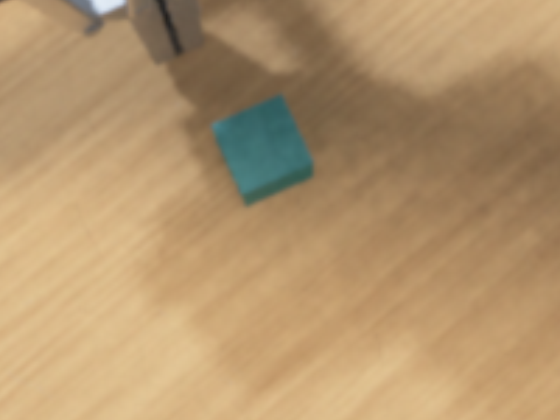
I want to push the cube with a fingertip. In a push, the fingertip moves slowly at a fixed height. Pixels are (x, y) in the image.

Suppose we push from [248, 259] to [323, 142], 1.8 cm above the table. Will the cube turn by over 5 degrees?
Yes
